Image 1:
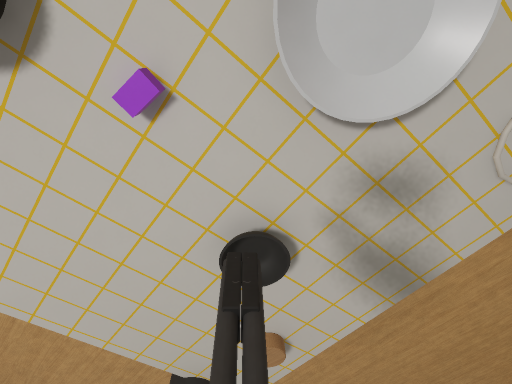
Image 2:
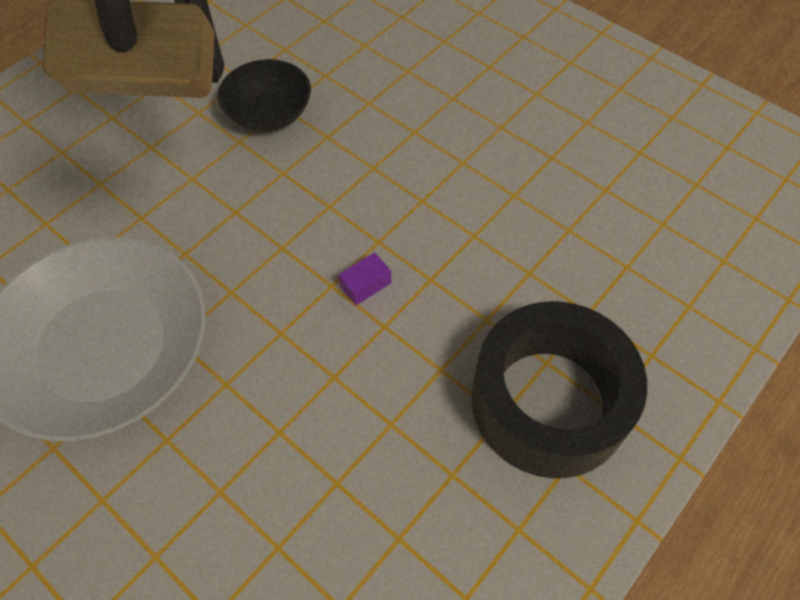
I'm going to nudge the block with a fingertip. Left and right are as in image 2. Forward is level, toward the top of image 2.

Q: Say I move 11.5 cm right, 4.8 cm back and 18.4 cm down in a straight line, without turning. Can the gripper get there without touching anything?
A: No.
